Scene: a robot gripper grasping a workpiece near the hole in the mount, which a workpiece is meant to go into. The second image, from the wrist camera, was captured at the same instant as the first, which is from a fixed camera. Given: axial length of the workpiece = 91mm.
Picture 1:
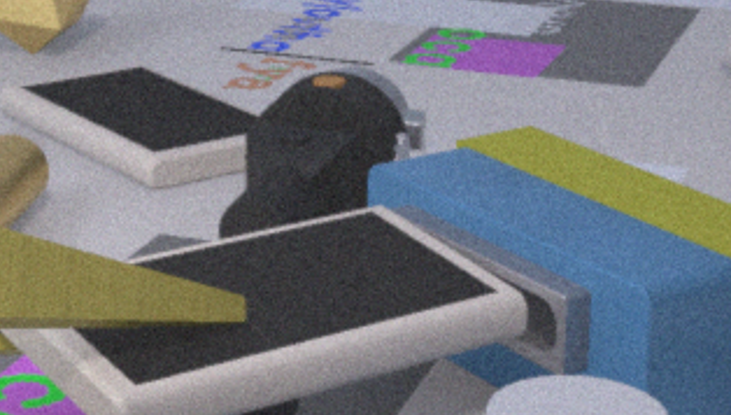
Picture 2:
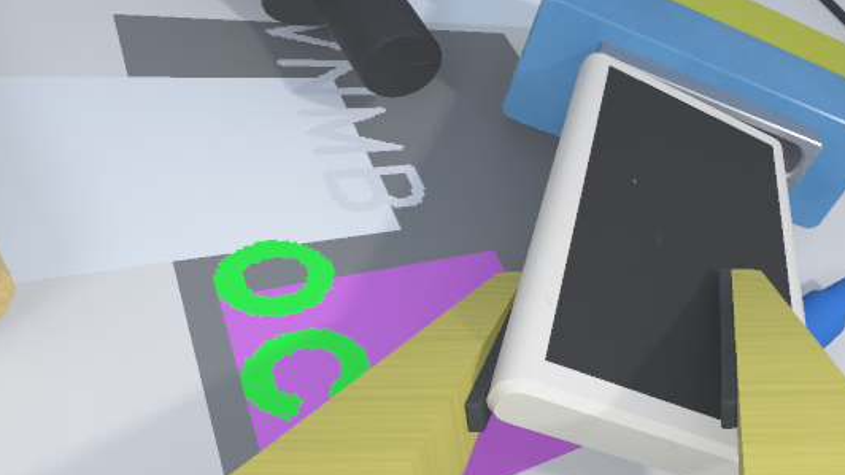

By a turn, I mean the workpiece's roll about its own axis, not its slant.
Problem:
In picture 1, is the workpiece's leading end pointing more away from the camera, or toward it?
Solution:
away
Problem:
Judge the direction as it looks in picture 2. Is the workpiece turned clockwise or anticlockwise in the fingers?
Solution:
clockwise
